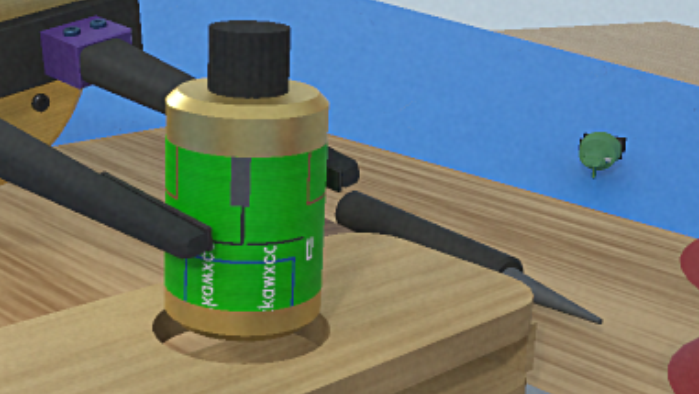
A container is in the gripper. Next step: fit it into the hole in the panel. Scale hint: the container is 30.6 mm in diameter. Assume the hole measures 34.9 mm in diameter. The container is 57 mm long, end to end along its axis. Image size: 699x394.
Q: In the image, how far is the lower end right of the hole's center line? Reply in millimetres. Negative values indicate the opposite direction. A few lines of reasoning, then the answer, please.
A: Lower end at (242, 313), hole at (241, 325)
Gap along the axis ≈ 2.6 mm
Pushed straight in, it lands at (241, 325)
Its miss has a component of 0.3 px right
Scale that way ≈ 5.1 px/mm
Offset = 0.3 / 5.1 = 0.1 mm
Final answer: 0.1
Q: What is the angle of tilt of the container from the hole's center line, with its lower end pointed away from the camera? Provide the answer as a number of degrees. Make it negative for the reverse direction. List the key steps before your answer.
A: Lower end at (242, 313)
50 mm back along its center line: (248, 62)
If it were straight, that would be at (248, 62)
The difference has a component of 0.0 px towards the camera
At about 1.0 px/mm, that's 0.0 / 1.0 = 0.0 mm
Its back end leans asin(0.0 / 50) = 0° that way
Final answer: 0
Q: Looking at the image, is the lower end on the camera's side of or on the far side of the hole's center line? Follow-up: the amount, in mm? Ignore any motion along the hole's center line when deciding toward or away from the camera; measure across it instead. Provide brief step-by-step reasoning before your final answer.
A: Lower end at (242, 313), hole at (241, 325)
Gap along the axis ≈ 2.6 mm
Pushed straight in, it lands at (241, 325)
Its miss has a component of 0.0 px away from the camera
Scale that way ≈ 2.04 px/mm
Offset = 0.0 / 2.04 = 0.0 mm
Final answer: 0.0 mm
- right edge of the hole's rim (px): (330, 327)
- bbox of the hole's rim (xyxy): [152, 292, 329, 364]
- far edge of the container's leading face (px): (242, 288)
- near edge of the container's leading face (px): (241, 341)
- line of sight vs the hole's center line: 67 degrees
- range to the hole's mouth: 24.0 cm
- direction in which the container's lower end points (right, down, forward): [-0.03, 0.97, 0.23]
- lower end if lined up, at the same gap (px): (241, 313)
